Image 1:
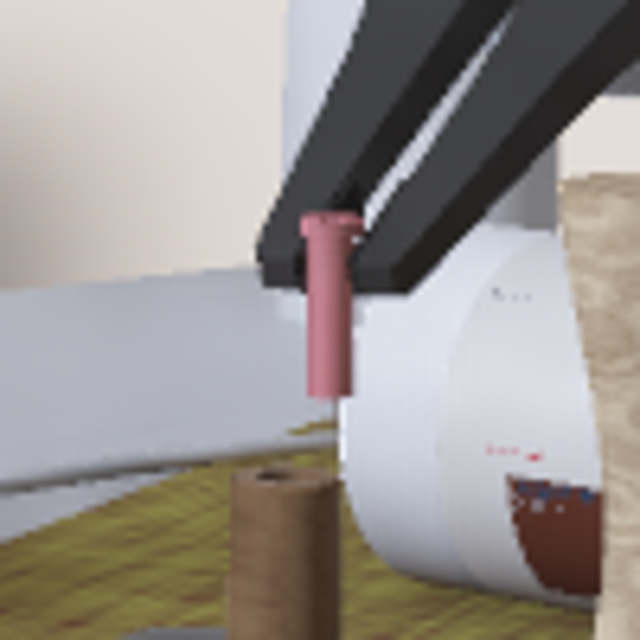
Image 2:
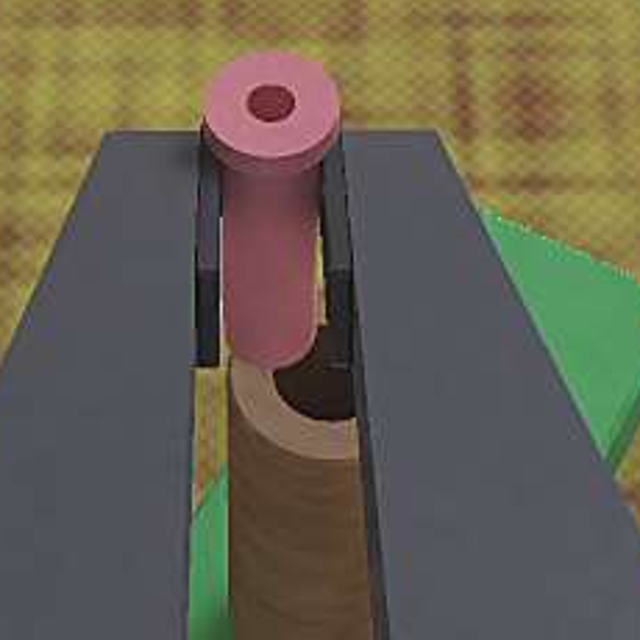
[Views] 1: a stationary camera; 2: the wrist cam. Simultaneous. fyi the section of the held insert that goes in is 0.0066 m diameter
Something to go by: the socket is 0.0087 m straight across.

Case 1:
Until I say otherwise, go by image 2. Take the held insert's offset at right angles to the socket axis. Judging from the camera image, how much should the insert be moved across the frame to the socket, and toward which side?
4.5 mm toward the right

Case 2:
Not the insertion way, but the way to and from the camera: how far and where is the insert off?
4.2 mm too close to the camera

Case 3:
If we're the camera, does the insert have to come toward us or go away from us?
away from us
